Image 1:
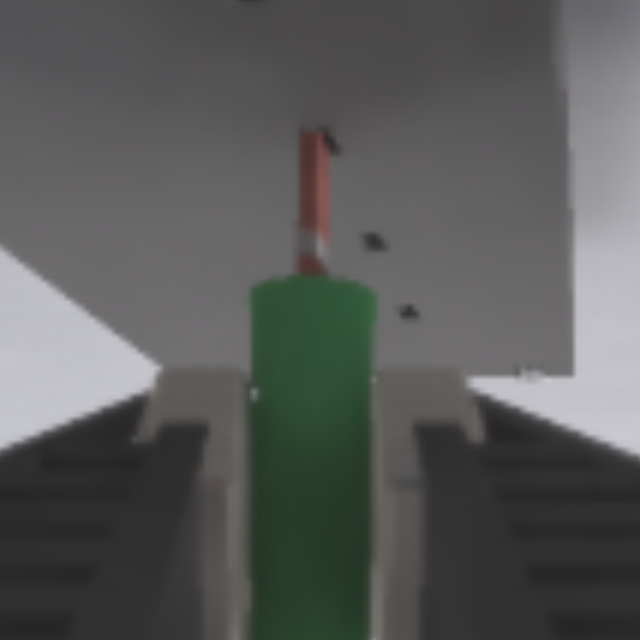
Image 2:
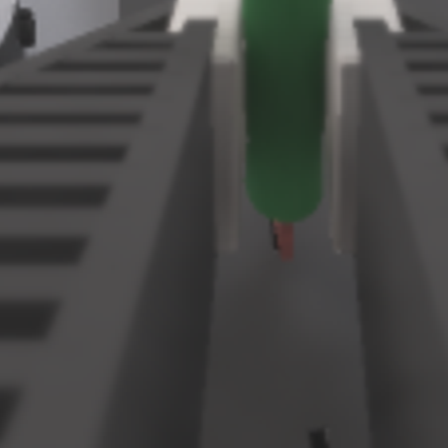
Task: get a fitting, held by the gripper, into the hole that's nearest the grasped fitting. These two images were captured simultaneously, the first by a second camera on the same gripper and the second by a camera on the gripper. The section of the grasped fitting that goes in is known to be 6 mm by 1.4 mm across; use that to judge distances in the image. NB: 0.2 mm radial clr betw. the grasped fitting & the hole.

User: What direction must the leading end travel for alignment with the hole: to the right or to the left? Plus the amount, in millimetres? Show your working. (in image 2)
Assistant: Leading end at (283, 241), hole at (278, 228)
Gap along the axis ≈ 1.0 mm
Pushed straight in, it lands at (283, 246)
Its miss has a component of 4.7 px to the right
Scale that way ≈ 7.9 px/mm
Offset = 4.7 / 7.9 = 0.6 mm
Final answer: left, 0.6 mm
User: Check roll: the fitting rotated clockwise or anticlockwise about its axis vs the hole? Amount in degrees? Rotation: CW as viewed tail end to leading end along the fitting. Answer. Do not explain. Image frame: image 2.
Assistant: 0 deg
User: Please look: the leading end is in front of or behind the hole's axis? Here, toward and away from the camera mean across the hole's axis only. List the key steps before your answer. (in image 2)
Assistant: Image 2: leading end at (283, 241), hole at (278, 228)
Image 1: leading end at (314, 143), hole at (322, 142)
Let g be the gap along the axis, d the offset away from image 2's camera, and s the offset to the right in image 2
s ≈ 0.6 mm
In image 2 it looks -1.7 mm out along the axis: 0.62 g + 0.79 d = -1.7
In image 1 it looks 0.1 mm out along the axis: 0.96 g + 0.29 d = 0.1
Solving: g = 1.0 mm, d = -2.9 mm
Final answer: in front
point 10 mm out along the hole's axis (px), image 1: (321, 271)
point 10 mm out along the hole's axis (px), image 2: (279, 176)
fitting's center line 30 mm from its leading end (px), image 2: (285, 70)
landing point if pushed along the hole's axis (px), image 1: (314, 130)
